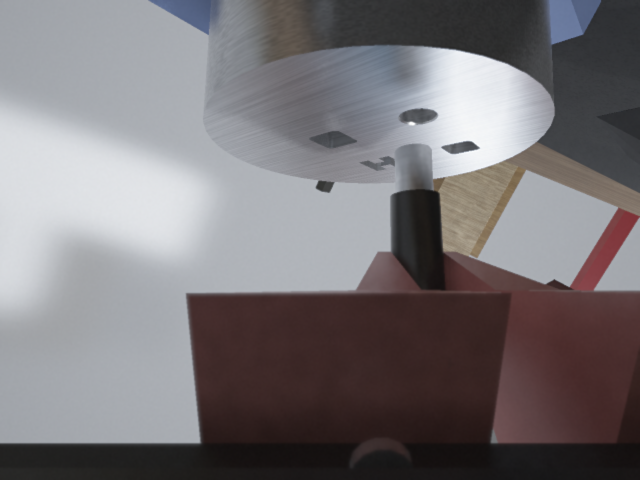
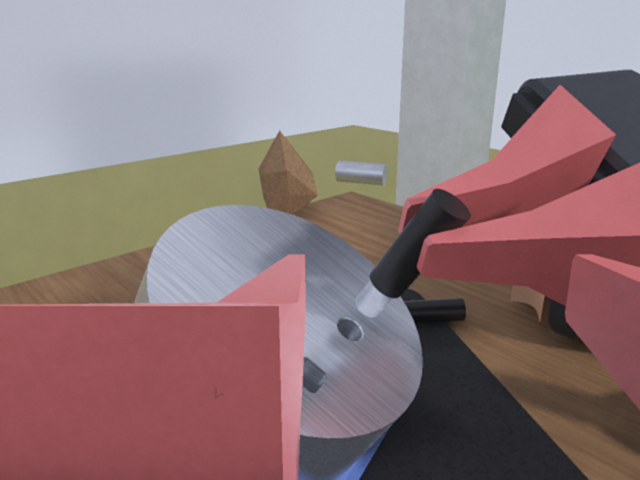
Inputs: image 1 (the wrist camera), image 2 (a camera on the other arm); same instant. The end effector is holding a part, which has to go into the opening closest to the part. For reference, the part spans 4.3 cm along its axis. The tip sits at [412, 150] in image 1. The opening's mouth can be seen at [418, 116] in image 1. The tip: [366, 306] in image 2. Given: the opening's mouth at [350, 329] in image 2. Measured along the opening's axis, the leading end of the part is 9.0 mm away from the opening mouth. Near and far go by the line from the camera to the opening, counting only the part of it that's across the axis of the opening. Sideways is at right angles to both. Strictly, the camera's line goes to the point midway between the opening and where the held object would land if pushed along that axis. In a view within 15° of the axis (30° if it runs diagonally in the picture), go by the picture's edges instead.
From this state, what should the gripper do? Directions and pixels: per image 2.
Swing the part's rear end 2.4° left, pivoting on its tip. Shift the part 2.4 mm toward the camera. Then guide it straight in.
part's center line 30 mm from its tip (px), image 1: [417, 277]
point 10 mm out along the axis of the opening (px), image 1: [418, 156]
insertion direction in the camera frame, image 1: [0.03, -0.99, 0.13]
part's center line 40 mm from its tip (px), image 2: [443, 213]
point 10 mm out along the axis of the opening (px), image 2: [365, 308]
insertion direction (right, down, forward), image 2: [-0.43, 0.72, 0.54]
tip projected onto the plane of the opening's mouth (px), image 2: [353, 325]
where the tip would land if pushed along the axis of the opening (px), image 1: [413, 113]
